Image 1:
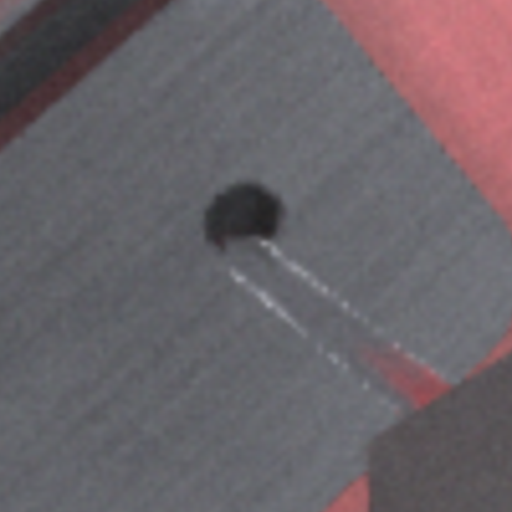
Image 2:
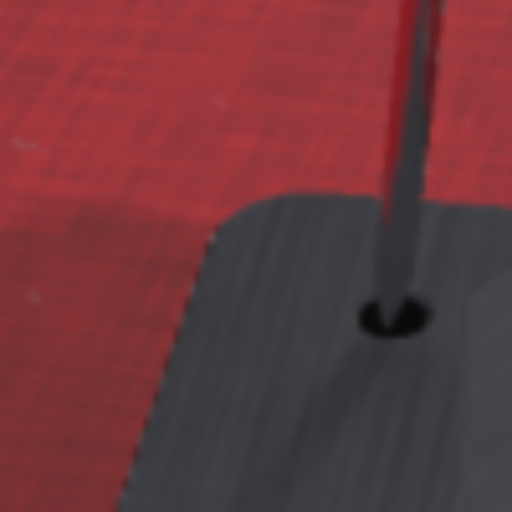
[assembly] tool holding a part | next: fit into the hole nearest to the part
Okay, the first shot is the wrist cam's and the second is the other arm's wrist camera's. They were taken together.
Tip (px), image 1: (225, 240)
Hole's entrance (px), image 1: (245, 223)
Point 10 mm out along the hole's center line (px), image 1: (277, 256)
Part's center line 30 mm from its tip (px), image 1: (377, 361)
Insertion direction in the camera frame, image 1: [-0.34, -0.18, 0.92]
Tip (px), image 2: (387, 326)
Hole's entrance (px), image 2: (393, 312)
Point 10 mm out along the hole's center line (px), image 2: (391, 223)
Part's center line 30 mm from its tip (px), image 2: (418, 39)
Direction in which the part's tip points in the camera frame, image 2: [-0.14, 0.88, 0.46]
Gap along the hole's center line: 0.2 mm
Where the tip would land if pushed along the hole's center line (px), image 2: (387, 328)
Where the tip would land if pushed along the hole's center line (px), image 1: (225, 239)
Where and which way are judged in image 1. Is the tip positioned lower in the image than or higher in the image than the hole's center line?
Lower
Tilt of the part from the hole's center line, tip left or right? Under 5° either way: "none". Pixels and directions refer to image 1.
Left
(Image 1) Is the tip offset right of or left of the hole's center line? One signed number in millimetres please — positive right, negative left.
-1.8
